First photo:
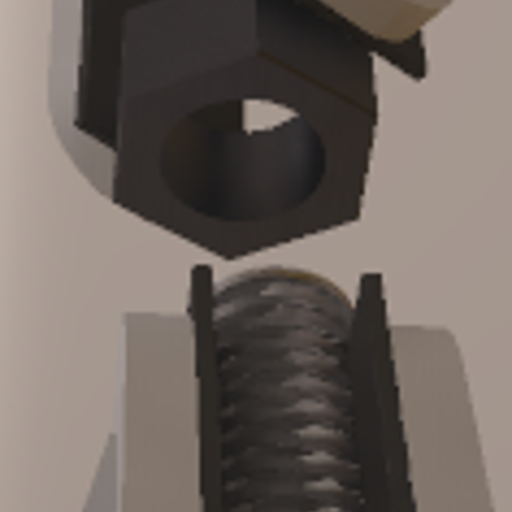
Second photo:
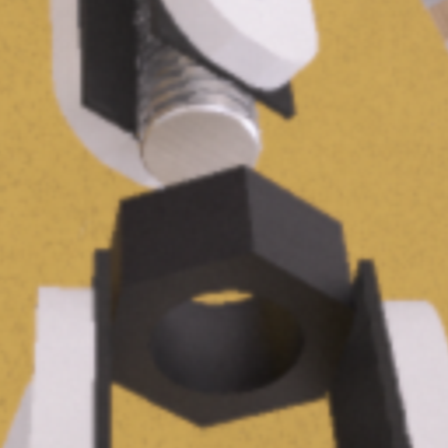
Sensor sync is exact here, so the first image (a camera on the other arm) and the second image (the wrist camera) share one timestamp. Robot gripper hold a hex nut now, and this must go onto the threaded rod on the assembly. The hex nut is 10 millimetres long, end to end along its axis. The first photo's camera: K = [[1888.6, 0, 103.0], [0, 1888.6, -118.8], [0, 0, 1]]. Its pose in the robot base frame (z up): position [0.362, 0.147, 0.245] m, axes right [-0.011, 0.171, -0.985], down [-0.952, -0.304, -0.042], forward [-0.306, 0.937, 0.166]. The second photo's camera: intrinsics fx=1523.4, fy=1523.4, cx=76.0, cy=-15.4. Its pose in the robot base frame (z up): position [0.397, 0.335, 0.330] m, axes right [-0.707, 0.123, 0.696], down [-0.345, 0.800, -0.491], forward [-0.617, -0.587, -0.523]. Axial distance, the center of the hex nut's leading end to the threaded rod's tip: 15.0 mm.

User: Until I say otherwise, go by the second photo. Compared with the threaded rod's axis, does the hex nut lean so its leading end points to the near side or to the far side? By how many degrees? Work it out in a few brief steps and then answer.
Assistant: If it were straight, the hex nut would be seen about 47° from end-on
It's seen about 47° from end-on
Its tail end leans 47 - 47 = 0°
=> 0 deg
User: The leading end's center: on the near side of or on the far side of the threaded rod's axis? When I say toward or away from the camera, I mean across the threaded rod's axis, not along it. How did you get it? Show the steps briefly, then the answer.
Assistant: The second photo: leading end at [218, 253], threaded rod at [200, 152]
The first photo: leading end at [242, 162], threaded rod at [273, 320]
Let g be the gap along the axis, d the offset away from the second photo's camera, and s the offset to the right in the second photo
s ≈ 0.9 mm
In the second photo it looks 8.9 mm out along the axis: 0.68 g + 0.73 d = 8.9
In the first photo it looks 11.7 mm out along the axis: 0.74 g - 0.53 d - 0.41 s = 11.7
Solving: g = 15.0 mm, d = -1.8 mm
=> Near side
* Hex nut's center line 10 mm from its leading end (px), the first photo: [240, 75]
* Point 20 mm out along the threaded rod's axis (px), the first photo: [265, 124]
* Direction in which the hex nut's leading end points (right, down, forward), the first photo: [-0.04, 0.57, -0.82]
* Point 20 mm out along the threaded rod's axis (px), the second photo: [212, 312]
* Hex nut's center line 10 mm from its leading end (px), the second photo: [226, 343]
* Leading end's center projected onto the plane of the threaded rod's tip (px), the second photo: [208, 137]
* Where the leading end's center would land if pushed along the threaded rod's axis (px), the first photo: [246, 312]
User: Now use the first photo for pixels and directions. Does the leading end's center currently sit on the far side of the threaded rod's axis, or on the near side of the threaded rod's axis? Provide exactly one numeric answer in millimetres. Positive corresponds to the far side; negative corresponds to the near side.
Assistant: -0.9
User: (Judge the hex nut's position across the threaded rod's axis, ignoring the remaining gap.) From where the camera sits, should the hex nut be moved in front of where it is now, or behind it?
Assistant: behind
